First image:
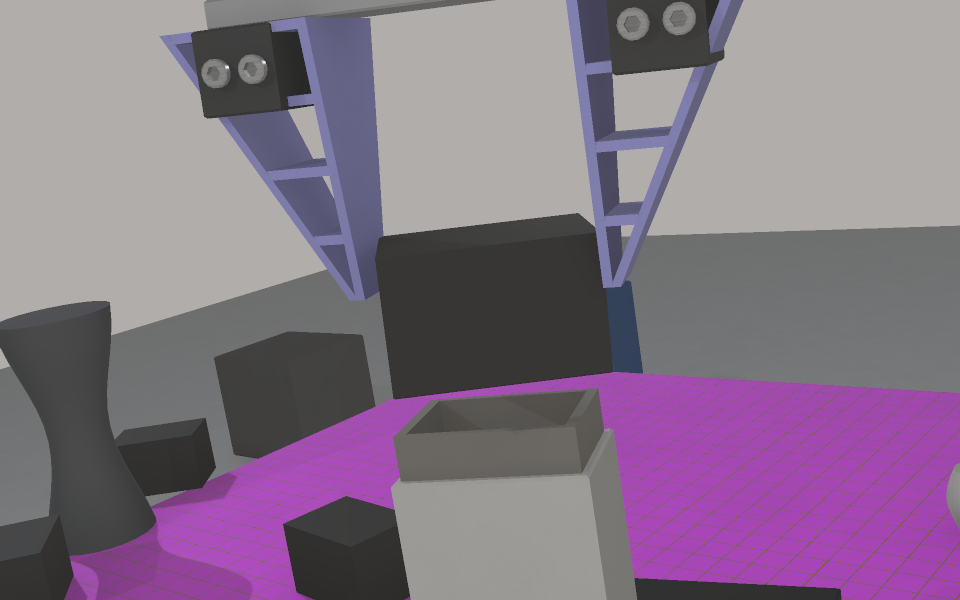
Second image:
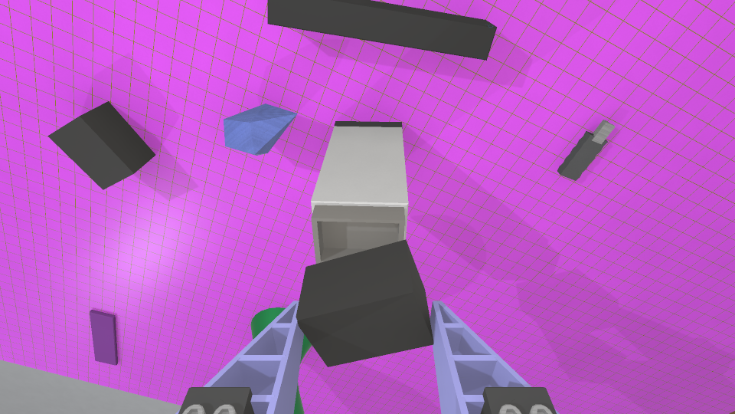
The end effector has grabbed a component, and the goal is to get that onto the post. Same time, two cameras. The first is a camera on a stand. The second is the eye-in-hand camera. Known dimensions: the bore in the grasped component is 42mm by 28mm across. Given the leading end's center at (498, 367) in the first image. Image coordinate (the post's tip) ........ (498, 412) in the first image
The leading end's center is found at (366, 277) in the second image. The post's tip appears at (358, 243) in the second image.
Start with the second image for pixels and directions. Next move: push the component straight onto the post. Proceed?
Not yet. Swing the component's rear end 3° left, pivoting on its leading end. Roll it 20° clockwise, as seen from its rear end. Move the component 5.0 mm left and 8.4 mm toward the camera. Then push it straight on.

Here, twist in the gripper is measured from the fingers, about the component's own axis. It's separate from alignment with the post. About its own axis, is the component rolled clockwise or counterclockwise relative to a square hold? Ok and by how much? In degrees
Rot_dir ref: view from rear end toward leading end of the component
20° counterclockwise
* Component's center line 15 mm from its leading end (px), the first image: (490, 298)
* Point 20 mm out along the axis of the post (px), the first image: (484, 325)
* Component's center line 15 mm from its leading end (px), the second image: (366, 304)
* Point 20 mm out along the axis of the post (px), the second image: (355, 274)
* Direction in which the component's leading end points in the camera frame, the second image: [0.00, -0.56, 0.83]
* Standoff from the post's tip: 12.7 mm
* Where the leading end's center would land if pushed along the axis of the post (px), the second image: (368, 258)
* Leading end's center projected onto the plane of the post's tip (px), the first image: (507, 423)

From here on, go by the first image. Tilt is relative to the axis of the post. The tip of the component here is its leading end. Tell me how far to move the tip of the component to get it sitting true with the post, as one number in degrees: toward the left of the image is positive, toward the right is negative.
-2°

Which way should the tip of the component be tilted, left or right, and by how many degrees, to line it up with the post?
Right, 2 degrees
